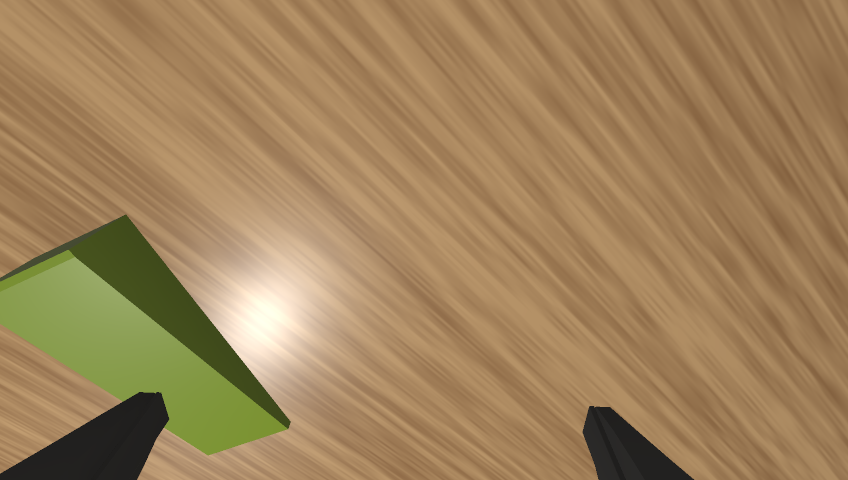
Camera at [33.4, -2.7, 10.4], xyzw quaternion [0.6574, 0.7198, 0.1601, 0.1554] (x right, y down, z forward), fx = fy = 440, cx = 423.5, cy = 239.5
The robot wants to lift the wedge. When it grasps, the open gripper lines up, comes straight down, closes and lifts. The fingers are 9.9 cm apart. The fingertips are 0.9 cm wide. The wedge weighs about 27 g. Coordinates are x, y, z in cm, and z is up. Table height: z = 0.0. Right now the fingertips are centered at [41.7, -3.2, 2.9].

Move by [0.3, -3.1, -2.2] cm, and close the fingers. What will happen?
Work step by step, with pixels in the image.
Open fingertips: [100, 344] and [449, 355]
Their height above the table: 0.6 cm
Way in: a finger hits the wedge at [58, 356].
Answer: A finger hits the wedge on the way in.

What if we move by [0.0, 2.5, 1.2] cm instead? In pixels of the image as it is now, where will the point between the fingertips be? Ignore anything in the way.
[485, 466]

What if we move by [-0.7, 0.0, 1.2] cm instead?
[370, 430]
